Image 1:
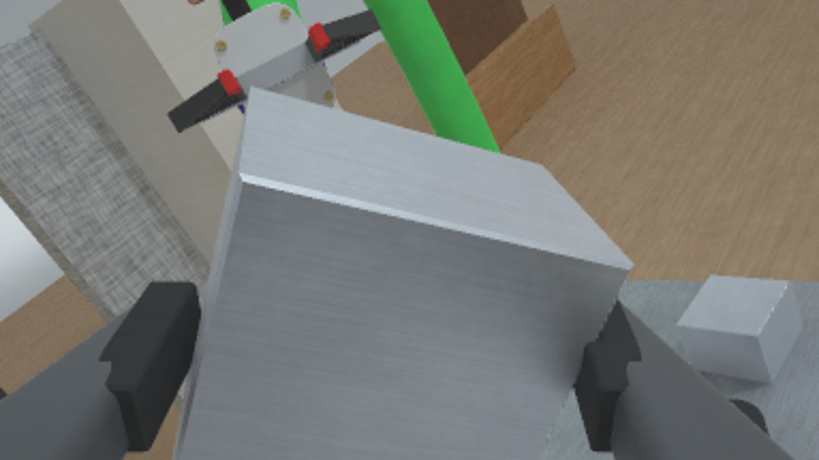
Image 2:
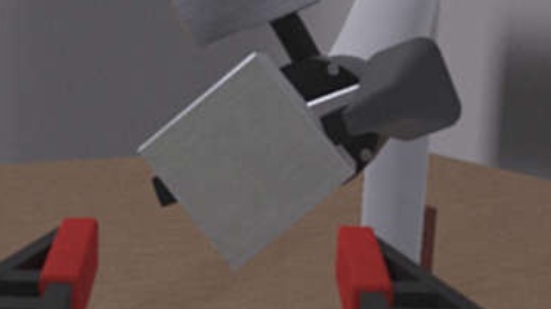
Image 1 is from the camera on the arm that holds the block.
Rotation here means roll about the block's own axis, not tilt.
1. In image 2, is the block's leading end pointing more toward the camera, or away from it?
Toward
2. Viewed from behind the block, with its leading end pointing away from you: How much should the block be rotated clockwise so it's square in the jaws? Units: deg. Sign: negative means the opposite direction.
-19
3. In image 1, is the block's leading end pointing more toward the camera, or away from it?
Away
